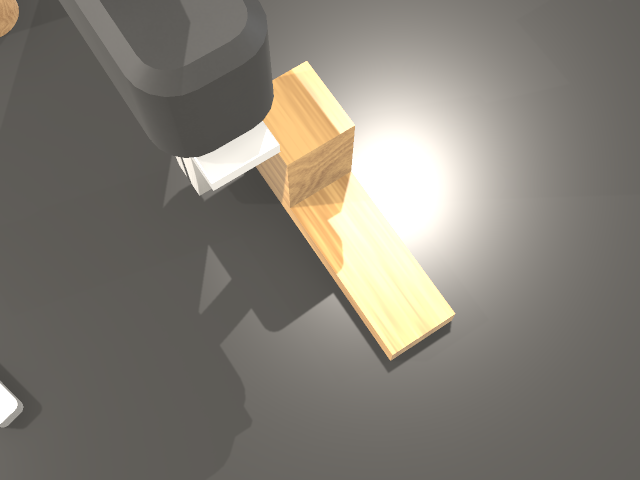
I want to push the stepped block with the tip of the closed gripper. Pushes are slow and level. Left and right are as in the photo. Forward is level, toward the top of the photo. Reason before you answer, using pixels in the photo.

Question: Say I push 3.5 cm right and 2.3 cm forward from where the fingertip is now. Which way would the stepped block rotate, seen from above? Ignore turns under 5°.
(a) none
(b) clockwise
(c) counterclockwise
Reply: Center of mass: (320, 180)
Path: (196, 178) to (275, 132)
Looking along the push, its line passes 3.5 cm left of the center of mass.
Pushing on the left turns it clockwise.
Answer: b
